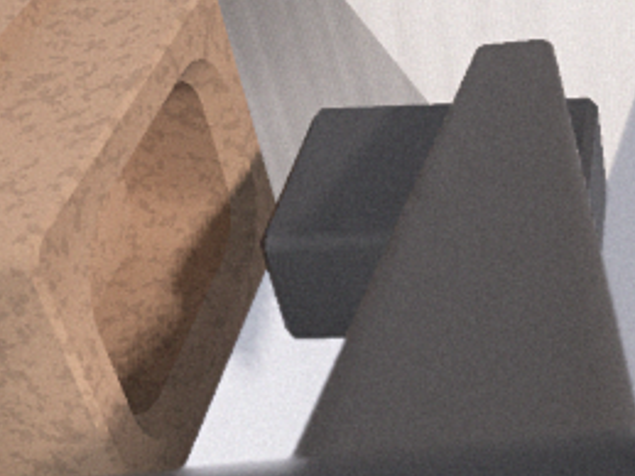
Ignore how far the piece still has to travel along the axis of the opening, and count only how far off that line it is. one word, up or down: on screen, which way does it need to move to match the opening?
down
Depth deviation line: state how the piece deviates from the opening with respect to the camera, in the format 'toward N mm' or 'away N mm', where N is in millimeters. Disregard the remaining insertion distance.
away 2.9 mm
